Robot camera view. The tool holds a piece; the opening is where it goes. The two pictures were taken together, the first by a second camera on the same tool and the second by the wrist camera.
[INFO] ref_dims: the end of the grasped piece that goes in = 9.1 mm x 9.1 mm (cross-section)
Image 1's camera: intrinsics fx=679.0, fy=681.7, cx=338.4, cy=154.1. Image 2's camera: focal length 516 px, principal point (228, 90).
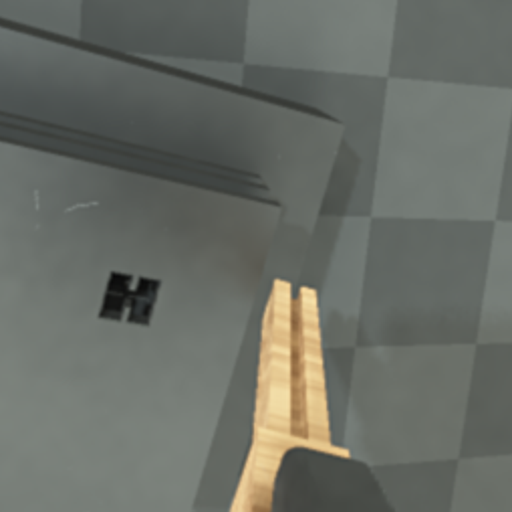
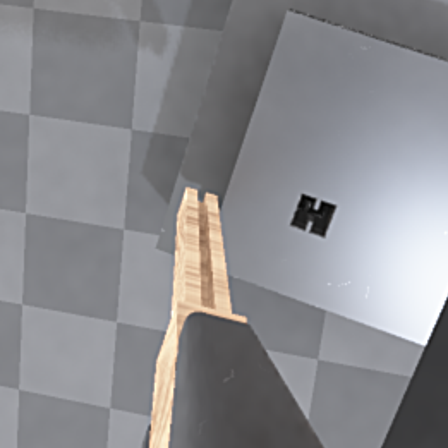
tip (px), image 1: (289, 303)
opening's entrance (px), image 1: (130, 299)
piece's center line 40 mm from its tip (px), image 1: (289, 401)
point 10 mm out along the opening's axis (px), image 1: (129, 319)
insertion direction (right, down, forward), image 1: [-0.27, -0.20, 0.94]
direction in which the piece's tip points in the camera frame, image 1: [-0.07, -0.19, 0.98]
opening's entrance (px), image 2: (313, 215)
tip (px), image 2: (197, 205)
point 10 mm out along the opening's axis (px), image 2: (314, 230)
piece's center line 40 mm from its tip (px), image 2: (199, 279)
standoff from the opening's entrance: 3.9 mm
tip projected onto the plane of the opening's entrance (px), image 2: (199, 200)
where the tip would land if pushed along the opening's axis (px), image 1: (286, 296)
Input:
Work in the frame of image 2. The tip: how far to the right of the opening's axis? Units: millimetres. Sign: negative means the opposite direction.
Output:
-33.9
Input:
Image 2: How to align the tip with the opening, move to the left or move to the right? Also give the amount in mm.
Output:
right, 33.9 mm
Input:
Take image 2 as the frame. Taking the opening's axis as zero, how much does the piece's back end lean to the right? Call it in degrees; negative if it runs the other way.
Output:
11
